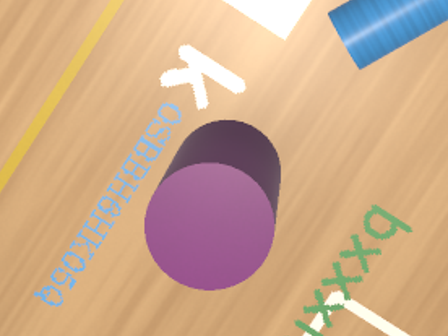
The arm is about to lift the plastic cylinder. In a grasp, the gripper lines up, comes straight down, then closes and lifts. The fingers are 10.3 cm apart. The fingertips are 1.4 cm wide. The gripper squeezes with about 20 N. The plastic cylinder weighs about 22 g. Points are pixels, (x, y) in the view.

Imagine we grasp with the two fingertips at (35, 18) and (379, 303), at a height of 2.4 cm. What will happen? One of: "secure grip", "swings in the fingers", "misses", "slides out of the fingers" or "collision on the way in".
secure grip
